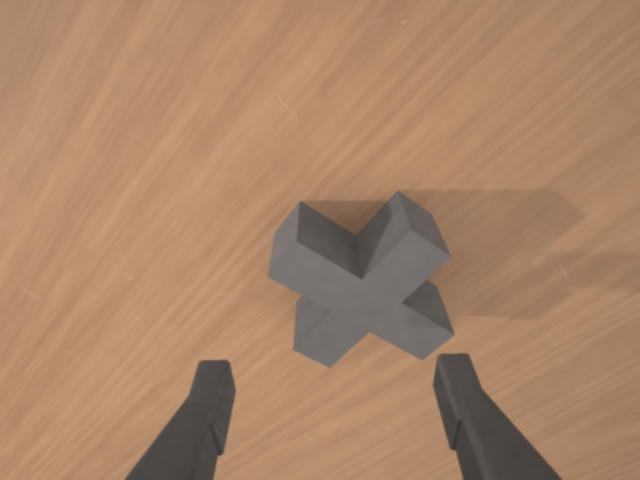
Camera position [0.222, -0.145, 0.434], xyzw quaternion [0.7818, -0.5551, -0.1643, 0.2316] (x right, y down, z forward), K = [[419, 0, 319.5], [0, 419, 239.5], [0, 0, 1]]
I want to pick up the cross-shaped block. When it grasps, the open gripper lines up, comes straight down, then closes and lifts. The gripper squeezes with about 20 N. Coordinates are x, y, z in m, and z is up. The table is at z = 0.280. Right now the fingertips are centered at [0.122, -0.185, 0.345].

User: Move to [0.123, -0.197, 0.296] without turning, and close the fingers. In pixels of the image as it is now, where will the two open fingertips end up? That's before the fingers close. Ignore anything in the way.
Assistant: [283, 283] and [435, 278]

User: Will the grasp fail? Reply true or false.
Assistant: false

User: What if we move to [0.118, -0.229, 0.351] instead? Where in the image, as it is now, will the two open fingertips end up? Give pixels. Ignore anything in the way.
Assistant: [359, 426] and [555, 422]

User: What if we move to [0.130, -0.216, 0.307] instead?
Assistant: [331, 301] and [492, 297]

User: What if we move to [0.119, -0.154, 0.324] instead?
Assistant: [157, 311] and [339, 305]

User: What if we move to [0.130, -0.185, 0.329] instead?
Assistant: [247, 319] and [435, 314]

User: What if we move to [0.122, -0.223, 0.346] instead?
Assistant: [346, 401] and [538, 396]

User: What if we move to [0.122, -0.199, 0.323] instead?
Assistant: [281, 335] and [455, 330]
